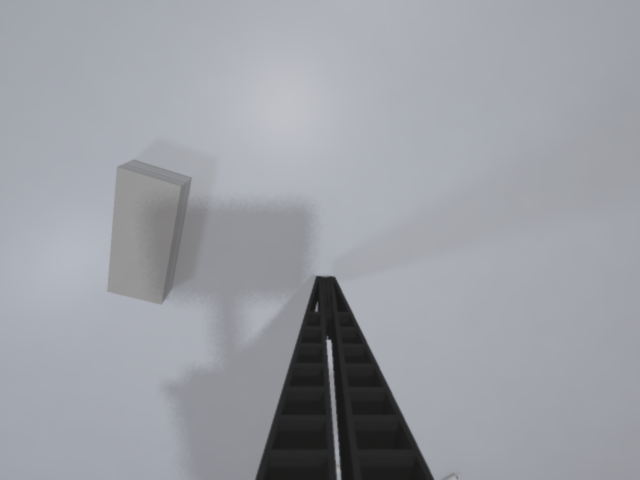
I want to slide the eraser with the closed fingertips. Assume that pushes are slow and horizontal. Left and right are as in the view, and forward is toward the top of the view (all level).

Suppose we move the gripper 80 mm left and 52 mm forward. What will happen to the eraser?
It slides, and turns counterclockwise by about 40° (seen from above).

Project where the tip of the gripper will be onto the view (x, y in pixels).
(127, 182)

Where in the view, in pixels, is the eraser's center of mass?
(148, 236)

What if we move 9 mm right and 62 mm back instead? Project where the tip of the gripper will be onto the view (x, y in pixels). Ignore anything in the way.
(340, 378)
